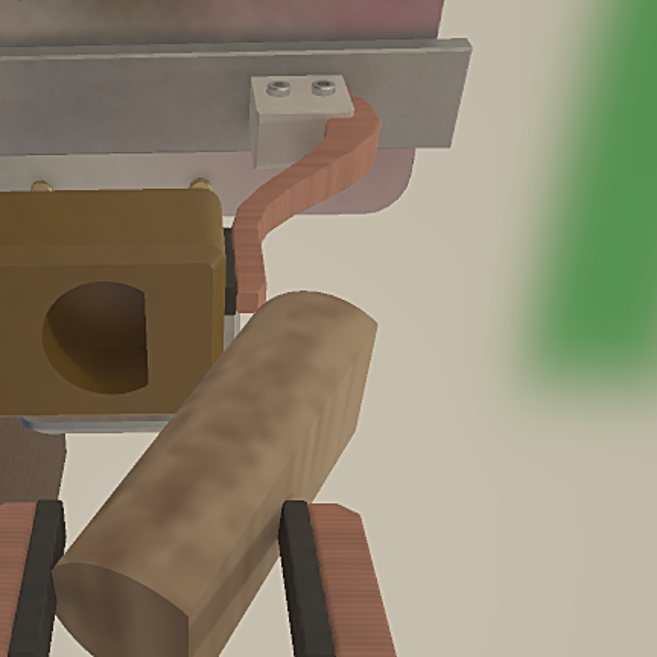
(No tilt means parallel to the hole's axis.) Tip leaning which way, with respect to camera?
Toward the camera.
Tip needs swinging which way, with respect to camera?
Away from the camera.
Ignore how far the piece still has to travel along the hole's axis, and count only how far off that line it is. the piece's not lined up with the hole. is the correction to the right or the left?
to the left
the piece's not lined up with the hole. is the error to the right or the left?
to the right
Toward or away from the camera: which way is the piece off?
Toward the camera
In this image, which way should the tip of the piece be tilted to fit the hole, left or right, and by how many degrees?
Left, 30 degrees
